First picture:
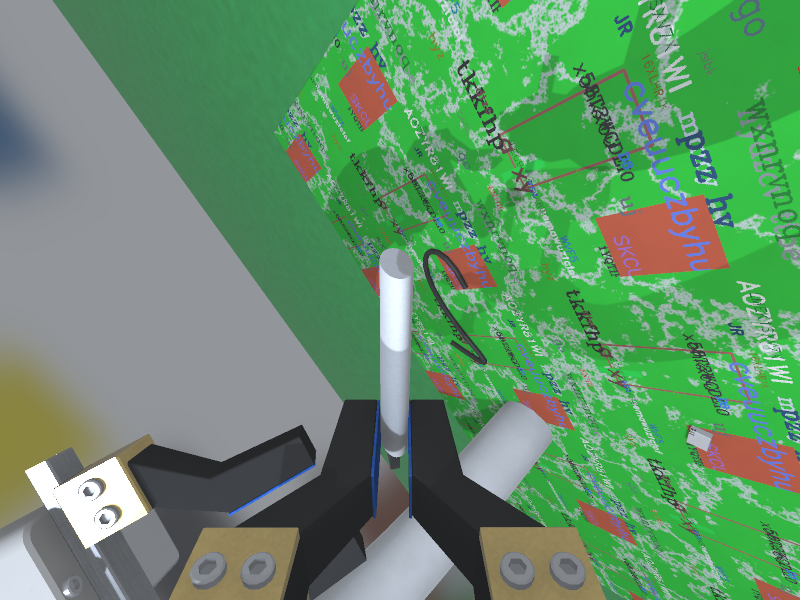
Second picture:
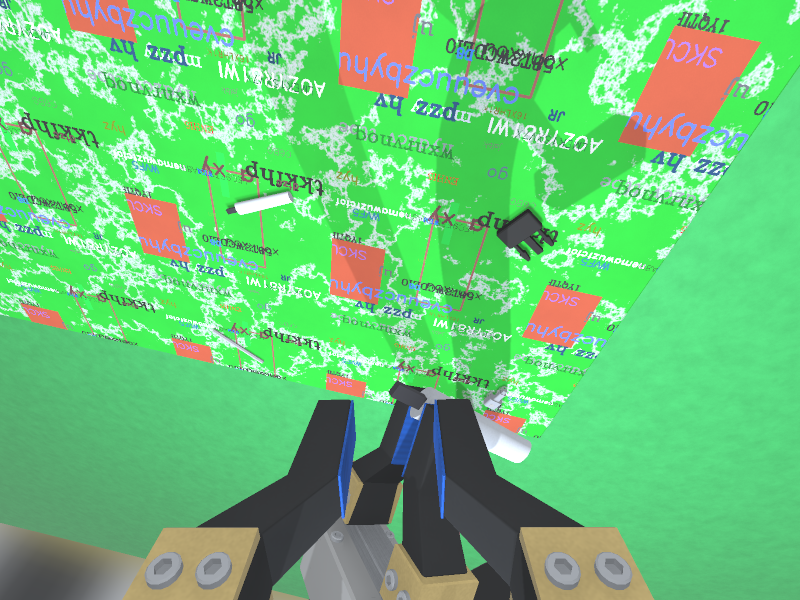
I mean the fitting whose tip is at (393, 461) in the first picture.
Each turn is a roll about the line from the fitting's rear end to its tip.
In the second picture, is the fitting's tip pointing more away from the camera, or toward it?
toward
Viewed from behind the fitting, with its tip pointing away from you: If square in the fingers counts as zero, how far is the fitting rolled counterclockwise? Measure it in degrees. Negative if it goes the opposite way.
+12
